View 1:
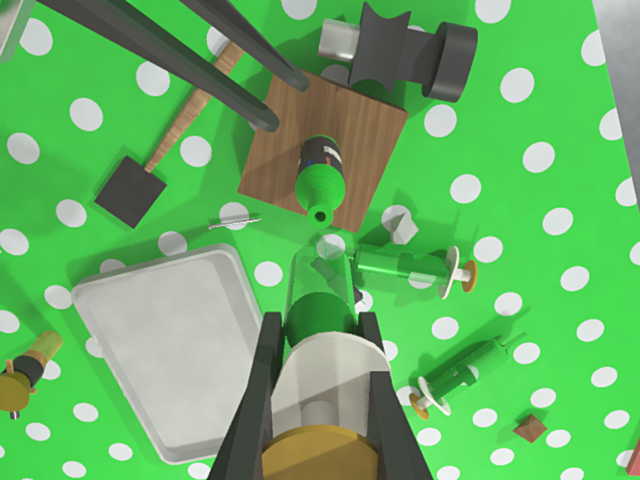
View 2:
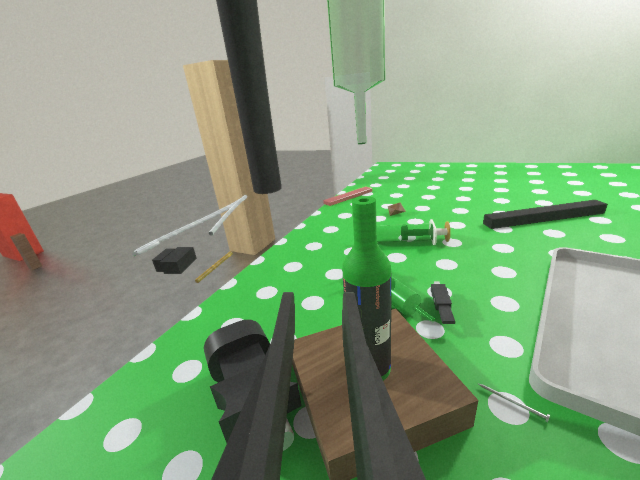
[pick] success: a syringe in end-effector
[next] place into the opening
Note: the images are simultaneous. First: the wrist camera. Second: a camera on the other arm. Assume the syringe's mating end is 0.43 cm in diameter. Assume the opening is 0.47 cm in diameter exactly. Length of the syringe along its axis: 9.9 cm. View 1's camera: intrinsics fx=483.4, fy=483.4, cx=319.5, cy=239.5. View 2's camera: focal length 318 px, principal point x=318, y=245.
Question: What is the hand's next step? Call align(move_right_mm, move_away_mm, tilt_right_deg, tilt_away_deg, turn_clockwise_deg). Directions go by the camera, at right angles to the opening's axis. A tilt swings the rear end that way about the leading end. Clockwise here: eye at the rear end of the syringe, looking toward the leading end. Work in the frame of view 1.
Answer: align(0.0, -0.1, 0, 1, 0)
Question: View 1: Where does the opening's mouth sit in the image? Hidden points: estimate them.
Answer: x=320, y=216
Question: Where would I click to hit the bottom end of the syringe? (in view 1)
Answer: x=320, y=241
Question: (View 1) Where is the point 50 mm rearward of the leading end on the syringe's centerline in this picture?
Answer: x=320, y=319
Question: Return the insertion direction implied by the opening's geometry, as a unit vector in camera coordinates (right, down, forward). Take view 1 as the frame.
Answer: [0.00, -0.41, 0.91]
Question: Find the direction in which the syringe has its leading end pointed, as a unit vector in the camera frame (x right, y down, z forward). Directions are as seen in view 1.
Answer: [0.00, -0.40, 0.92]
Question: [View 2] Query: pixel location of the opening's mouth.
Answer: x=363, y=200
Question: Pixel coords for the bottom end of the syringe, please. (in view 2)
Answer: x=361, y=143
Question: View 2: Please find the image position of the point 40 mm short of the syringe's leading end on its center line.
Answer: x=356, y=21
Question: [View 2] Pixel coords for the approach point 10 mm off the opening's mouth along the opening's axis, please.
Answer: x=363, y=177
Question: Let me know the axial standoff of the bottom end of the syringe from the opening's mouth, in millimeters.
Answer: 23.5 mm
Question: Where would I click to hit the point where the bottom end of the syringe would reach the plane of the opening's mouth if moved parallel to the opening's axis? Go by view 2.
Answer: x=364, y=200
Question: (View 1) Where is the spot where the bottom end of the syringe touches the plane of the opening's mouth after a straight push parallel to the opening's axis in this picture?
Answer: x=320, y=216
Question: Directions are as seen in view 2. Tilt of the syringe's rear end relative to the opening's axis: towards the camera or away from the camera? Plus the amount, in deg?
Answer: Towards, 1°
